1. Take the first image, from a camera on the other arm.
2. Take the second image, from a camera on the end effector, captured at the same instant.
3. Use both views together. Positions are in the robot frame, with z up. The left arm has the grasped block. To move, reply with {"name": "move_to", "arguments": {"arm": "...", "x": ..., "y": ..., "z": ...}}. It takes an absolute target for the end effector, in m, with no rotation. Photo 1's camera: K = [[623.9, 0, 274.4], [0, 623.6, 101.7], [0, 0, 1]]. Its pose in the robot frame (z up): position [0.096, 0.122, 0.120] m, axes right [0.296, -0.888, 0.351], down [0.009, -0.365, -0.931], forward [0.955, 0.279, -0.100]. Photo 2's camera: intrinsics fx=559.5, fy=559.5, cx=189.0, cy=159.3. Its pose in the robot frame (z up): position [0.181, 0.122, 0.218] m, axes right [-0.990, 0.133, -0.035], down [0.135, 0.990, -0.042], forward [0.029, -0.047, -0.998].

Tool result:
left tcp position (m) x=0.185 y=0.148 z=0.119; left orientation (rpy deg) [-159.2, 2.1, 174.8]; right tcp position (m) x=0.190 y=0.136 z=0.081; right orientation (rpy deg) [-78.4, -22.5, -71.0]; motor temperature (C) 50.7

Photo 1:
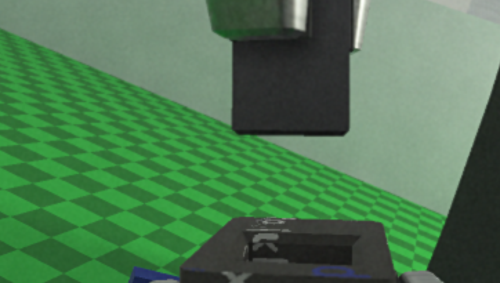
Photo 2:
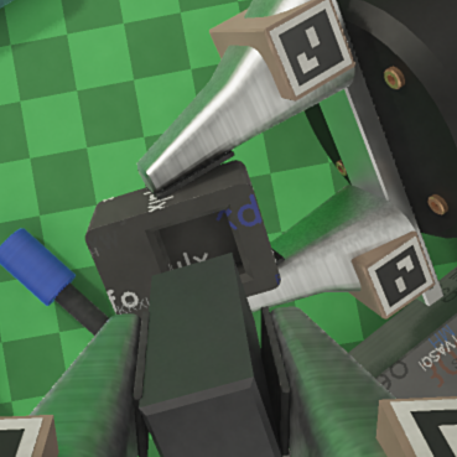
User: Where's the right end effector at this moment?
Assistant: x=0.190 y=0.136 z=0.081
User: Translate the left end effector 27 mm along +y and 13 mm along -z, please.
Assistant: {"name": "move_to", "arguments": {"arm": "left", "x": 0.185, "y": 0.175, "z": 0.106}}
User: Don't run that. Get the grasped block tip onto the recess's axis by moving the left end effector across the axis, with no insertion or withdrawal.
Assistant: {"name": "move_to", "arguments": {"arm": "left", "x": 0.185, "y": 0.148, "z": 0.119}}
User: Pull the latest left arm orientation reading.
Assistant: [-159.2, 2.1, 174.8]
